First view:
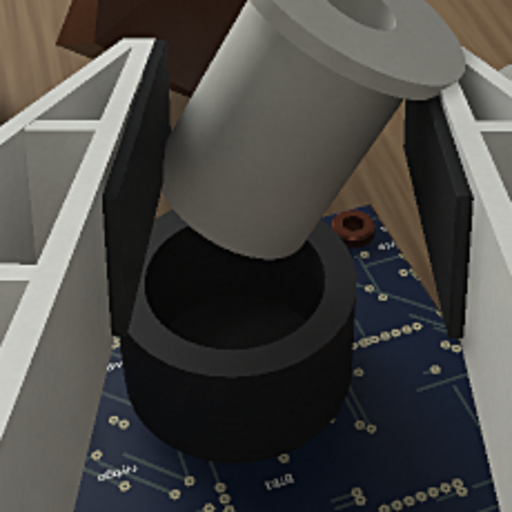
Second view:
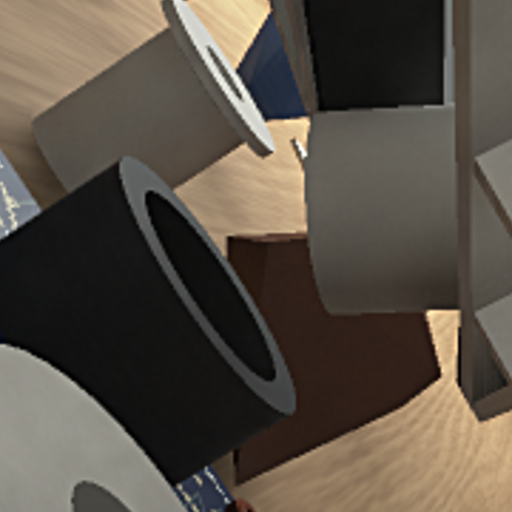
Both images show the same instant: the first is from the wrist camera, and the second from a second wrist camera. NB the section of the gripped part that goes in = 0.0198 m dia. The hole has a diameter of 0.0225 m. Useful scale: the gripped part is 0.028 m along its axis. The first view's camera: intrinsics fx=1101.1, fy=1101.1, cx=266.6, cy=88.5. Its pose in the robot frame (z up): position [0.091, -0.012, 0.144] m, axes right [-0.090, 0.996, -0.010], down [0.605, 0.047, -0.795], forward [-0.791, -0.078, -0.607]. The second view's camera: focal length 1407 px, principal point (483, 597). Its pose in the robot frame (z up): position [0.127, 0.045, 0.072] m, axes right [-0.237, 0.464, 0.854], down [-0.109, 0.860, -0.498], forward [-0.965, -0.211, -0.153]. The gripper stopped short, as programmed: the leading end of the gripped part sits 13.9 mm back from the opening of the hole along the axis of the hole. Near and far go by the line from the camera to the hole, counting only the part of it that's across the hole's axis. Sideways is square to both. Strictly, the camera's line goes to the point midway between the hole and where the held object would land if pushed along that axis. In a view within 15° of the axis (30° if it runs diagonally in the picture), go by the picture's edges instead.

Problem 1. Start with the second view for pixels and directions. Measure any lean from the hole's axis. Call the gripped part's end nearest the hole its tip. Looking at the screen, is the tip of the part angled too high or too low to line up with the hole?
Too high
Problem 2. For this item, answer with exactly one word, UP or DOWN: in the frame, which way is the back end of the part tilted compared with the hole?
DOWN
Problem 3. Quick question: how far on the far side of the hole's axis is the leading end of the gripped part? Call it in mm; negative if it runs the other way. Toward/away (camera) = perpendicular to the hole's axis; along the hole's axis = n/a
0
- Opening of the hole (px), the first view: (234, 277)
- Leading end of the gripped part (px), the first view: (232, 195)
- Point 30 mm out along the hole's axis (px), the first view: (227, 85)
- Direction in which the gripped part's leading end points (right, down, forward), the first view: [-0.47, 0.75, 0.46]
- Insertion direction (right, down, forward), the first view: [0.01, 0.79, 0.61]
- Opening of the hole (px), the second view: (213, 287)
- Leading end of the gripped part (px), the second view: (326, 215)
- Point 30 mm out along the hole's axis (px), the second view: (461, 127)
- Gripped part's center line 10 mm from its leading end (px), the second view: (424, 210)
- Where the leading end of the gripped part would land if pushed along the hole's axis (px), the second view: (213, 288)
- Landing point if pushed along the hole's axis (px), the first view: (236, 278)
